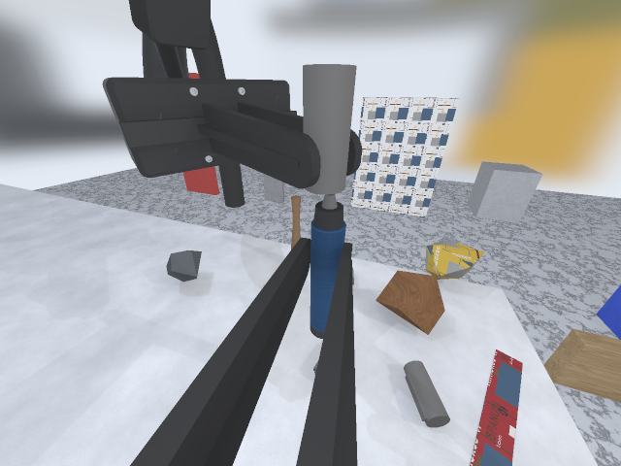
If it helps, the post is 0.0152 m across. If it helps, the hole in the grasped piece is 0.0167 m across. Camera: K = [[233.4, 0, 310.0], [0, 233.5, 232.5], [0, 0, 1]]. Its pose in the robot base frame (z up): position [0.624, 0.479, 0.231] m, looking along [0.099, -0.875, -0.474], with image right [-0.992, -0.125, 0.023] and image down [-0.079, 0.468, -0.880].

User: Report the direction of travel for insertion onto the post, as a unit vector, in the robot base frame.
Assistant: [-0.01, -0.06, -1.00]
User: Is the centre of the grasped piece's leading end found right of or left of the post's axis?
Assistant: Left
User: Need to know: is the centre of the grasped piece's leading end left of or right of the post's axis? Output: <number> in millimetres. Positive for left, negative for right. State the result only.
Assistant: +2.9
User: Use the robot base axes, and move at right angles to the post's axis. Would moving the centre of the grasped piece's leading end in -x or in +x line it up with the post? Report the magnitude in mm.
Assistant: -x, 2.9 mm
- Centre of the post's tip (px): (330, 193)
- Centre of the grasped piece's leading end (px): (324, 186)
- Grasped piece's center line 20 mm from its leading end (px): (326, 141)
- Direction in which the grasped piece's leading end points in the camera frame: [-0.01, 0.84, 0.54]
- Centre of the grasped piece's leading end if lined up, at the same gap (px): (330, 186)
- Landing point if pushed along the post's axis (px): (324, 193)
